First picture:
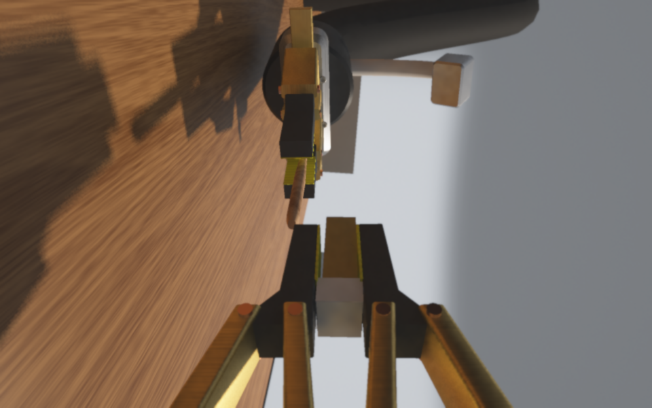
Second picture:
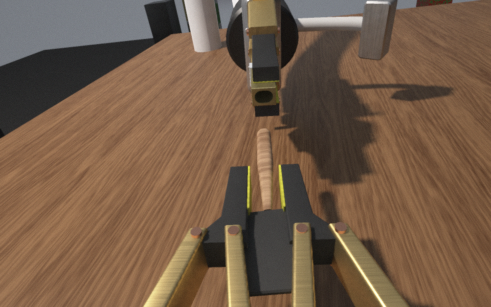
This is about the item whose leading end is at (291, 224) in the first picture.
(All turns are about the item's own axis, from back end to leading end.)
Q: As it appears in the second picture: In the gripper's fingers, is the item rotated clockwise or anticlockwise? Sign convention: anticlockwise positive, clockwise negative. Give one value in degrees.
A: 6
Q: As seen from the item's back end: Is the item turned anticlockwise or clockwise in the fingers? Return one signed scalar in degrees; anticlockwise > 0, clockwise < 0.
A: 6
